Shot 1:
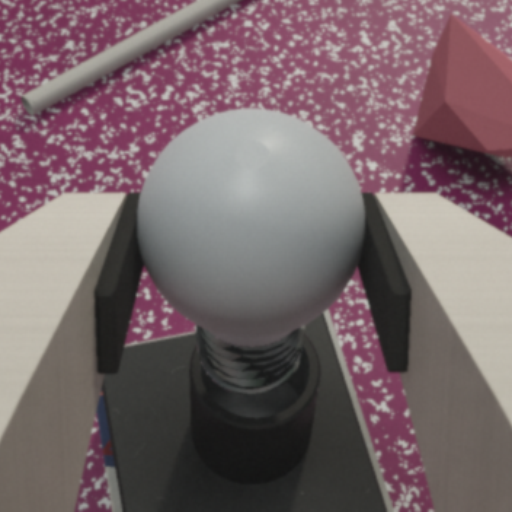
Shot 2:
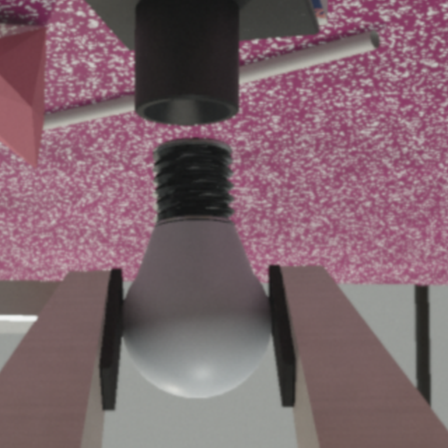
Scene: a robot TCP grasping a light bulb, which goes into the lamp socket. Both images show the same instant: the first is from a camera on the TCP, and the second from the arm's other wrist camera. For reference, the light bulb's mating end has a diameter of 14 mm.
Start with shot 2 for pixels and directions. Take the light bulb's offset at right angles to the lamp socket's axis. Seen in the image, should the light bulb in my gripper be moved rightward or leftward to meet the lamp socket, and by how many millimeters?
Leftward, 1 mm
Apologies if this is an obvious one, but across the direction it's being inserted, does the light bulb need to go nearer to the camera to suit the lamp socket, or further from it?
further
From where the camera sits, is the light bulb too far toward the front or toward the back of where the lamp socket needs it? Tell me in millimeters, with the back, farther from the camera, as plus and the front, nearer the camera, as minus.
-1 mm
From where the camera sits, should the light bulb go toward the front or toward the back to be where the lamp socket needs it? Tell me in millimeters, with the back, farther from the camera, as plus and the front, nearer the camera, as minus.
+1 mm
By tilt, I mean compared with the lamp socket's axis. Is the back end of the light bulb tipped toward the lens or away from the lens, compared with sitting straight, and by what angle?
Toward the lens, 3.0°
